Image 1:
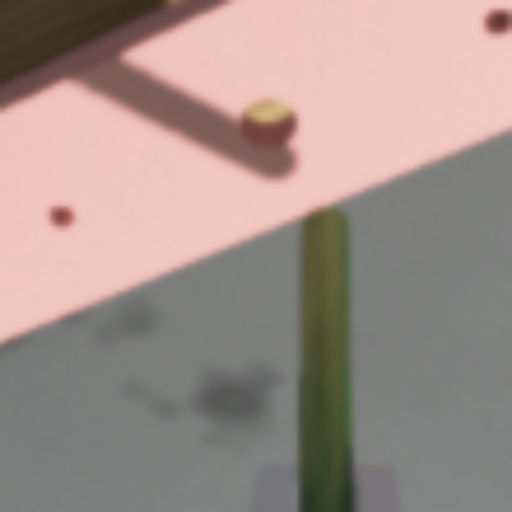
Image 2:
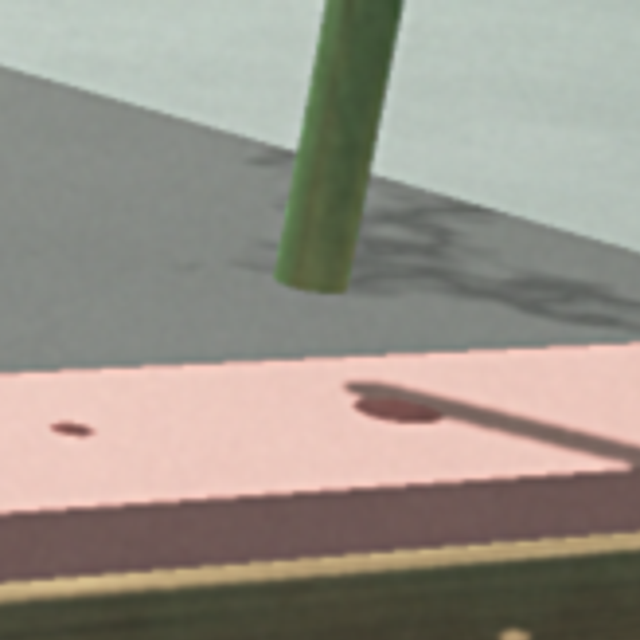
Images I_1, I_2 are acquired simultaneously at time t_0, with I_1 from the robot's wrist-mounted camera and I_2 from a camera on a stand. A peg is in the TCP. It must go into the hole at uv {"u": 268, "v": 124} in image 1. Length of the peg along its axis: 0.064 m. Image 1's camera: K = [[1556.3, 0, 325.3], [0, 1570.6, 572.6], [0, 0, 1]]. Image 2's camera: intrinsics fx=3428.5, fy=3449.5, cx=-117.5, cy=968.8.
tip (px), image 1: (325, 225)
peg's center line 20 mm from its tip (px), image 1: (325, 364)
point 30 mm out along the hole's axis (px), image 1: (274, 333)
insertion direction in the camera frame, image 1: [-0.04, -0.80, 0.60]
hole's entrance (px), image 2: (397, 411)
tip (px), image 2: (310, 283)
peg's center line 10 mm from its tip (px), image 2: (338, 136)
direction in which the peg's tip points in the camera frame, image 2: [-0.14, 0.90, 0.42]
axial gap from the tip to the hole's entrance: 6 mm
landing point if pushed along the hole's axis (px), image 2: (297, 370)
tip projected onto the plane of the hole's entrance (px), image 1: (323, 187)

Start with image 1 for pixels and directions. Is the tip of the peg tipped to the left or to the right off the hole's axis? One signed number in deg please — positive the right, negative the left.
+2

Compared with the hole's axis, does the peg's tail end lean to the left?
yes

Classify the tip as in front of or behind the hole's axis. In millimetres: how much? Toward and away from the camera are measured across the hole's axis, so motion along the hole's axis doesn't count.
8 mm behind

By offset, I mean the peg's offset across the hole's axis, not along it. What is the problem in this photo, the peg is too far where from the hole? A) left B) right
B
